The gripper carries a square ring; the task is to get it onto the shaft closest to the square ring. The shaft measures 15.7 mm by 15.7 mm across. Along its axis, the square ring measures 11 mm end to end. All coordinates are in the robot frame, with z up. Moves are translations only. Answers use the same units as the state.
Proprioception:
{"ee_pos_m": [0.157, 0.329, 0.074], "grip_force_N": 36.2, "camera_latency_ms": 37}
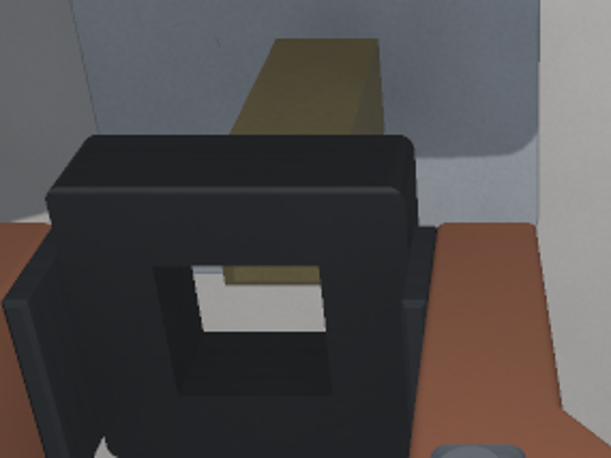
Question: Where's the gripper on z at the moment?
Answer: 0.074 m

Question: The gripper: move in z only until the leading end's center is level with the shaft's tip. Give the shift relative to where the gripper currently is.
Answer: [0.000, 0.000, -0.015]
